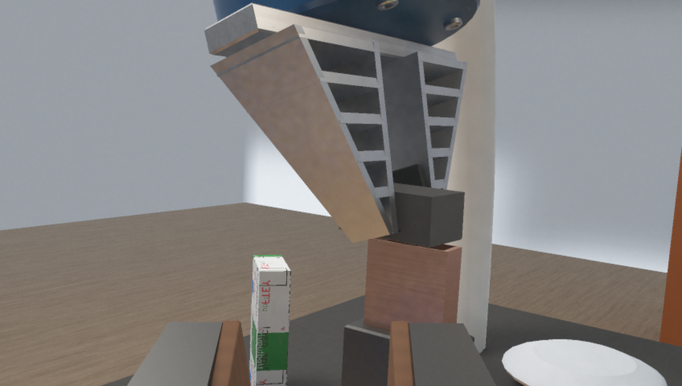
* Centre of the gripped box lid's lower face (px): (398, 234)
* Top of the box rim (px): (414, 242)
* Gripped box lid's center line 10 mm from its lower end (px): (400, 196)
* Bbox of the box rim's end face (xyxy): [368, 234, 462, 251]
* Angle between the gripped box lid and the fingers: 19 deg
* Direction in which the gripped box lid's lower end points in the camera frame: [-0.03, 0.99, 0.14]
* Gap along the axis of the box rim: 2 mm
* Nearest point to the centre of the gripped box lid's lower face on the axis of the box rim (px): (414, 234)
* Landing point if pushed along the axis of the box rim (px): (398, 242)

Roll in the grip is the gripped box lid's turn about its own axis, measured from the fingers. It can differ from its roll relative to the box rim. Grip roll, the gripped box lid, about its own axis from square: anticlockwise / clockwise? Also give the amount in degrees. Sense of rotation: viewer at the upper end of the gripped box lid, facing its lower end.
7 deg clockwise

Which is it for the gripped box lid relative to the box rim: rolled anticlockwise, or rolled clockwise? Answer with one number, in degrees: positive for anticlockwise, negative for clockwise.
-8

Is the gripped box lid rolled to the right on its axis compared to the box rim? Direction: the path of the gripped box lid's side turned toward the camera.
No

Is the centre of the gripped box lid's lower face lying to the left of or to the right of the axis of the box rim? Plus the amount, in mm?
4 mm left

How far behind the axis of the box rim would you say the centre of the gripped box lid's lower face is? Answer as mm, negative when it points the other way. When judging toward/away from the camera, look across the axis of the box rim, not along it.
-2
